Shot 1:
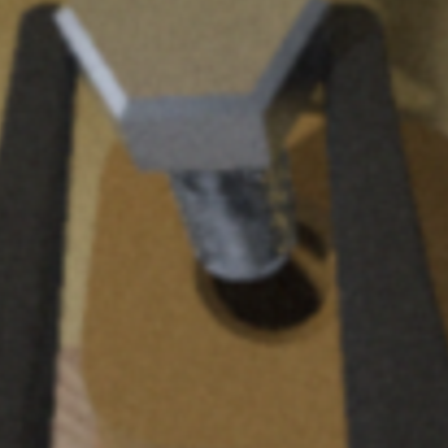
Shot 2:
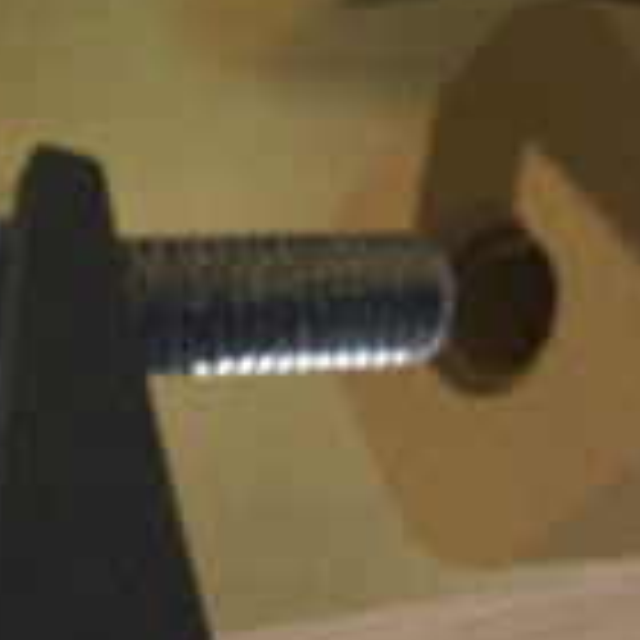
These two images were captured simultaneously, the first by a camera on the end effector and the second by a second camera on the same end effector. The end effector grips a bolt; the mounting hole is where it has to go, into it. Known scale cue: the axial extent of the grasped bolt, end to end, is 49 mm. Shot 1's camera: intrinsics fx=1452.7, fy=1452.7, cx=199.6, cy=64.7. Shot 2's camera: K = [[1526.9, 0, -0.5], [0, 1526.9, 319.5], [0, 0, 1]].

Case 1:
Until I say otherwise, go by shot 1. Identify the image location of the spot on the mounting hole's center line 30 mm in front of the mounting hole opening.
[288, 160]
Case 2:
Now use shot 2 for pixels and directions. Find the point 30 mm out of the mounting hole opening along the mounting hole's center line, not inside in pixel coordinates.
[193, 289]
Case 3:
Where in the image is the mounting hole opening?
[481, 297]
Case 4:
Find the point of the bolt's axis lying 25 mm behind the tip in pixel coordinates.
[162, 305]
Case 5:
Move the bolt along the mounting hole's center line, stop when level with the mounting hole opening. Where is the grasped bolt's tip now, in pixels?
[444, 297]
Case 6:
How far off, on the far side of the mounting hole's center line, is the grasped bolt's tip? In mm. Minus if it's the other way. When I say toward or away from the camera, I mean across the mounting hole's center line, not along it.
4.5
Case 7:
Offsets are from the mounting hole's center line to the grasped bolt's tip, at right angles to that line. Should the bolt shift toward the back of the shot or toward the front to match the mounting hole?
Toward the front
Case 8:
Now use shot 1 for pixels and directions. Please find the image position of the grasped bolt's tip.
[242, 228]
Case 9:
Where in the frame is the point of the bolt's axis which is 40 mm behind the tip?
[201, 54]
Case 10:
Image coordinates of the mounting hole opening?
[273, 265]
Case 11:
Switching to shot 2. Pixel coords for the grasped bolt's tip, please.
[414, 296]
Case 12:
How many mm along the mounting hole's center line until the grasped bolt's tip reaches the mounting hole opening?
3.5 mm
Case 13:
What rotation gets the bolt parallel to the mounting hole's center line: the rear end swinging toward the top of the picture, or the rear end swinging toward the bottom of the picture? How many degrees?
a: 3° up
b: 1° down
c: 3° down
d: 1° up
a
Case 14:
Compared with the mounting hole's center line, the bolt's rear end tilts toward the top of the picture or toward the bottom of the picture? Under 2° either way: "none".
Down
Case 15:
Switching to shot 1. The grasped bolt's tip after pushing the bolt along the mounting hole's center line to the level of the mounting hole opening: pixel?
[241, 239]
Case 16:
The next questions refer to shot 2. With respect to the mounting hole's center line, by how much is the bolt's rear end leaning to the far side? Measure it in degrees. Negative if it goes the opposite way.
6
